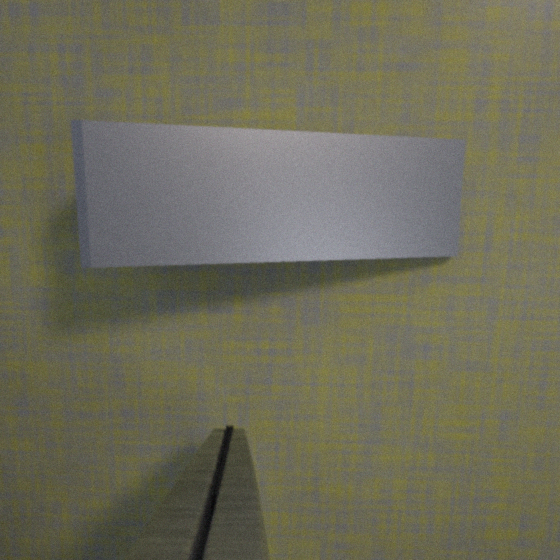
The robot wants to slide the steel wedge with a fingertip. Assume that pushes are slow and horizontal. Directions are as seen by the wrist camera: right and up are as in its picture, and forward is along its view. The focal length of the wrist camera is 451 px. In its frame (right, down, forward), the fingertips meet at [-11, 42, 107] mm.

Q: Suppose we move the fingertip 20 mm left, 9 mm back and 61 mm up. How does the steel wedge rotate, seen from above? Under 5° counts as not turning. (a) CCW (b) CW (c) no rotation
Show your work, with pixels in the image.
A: The push goes from [231, 457] to [134, 194].
In the image, it goes mostly up.
The center of mass is at [243, 198].
The push's line passes left of the center of mass.
Pushing up, left of the center of mass, turns it clockwise.
Answer: b
